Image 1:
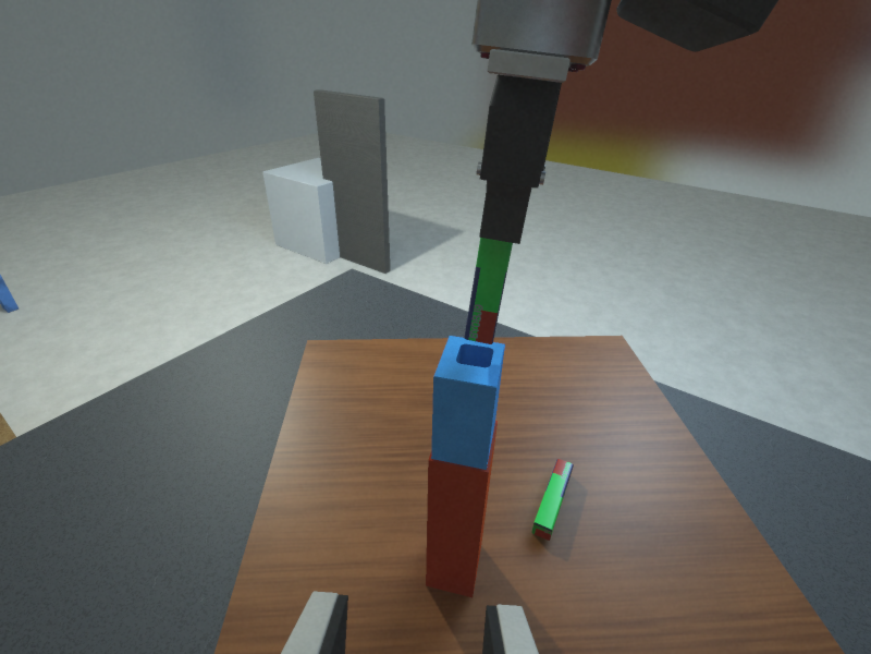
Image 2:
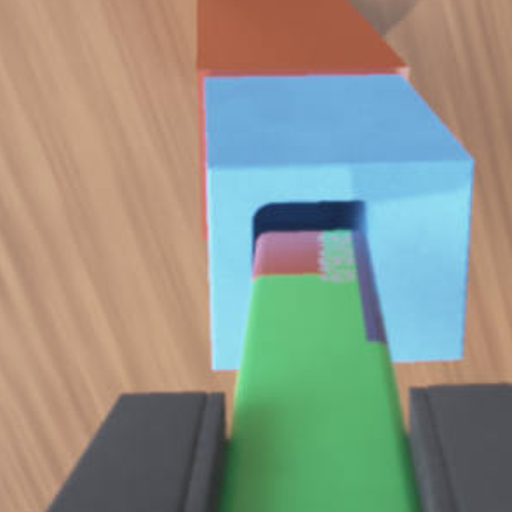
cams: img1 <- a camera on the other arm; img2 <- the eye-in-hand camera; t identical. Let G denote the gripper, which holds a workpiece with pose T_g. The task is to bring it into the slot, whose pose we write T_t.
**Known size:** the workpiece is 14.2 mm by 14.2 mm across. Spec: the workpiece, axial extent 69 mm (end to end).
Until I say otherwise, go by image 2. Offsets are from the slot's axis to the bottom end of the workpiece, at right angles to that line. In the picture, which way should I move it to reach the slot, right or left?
right
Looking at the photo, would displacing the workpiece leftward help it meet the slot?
No
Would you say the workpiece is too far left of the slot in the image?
Yes
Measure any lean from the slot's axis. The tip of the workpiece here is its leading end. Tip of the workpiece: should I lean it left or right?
Left.
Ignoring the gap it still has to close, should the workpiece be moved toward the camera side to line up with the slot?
No
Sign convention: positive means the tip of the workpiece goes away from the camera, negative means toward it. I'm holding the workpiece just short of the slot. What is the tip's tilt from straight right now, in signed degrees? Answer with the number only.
5
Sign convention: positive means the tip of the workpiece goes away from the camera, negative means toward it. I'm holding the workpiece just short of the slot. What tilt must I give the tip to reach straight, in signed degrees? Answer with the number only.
-5
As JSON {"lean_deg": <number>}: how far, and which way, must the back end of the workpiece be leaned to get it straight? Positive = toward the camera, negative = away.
{"lean_deg": -5}
